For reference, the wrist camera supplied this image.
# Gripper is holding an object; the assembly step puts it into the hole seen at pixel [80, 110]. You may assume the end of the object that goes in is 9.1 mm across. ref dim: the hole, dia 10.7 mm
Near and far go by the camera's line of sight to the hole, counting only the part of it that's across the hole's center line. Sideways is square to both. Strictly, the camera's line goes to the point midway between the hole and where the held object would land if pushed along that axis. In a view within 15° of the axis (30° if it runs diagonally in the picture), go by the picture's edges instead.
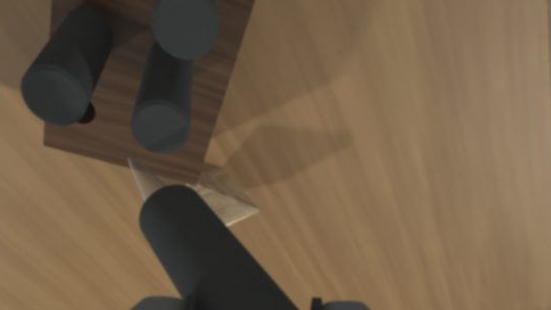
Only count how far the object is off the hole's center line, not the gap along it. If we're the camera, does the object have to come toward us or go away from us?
away from us
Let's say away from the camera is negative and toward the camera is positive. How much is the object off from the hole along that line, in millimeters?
+18.8 mm
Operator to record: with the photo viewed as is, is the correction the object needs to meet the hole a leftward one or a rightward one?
Leftward
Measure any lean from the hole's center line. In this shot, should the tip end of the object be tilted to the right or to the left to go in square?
It should be tilted to the right.
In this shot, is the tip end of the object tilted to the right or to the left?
It's tilted to the left.
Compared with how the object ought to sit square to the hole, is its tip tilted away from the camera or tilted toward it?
Away from the camera
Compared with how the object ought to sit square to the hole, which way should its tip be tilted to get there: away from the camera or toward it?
Toward it
